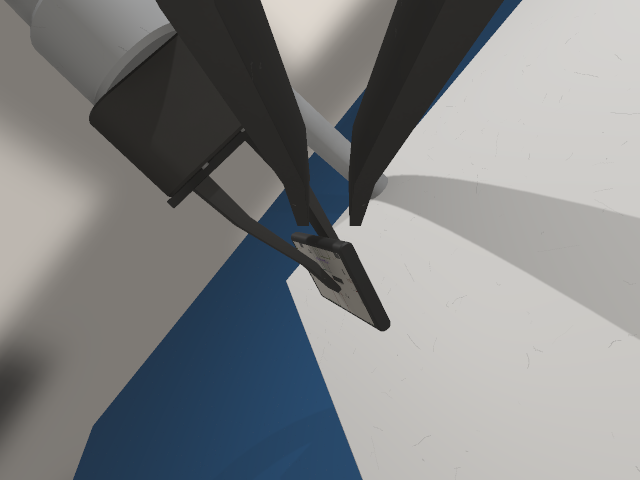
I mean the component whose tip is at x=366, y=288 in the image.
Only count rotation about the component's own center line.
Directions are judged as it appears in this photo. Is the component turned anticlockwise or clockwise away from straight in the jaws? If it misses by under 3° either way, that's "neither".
clockwise
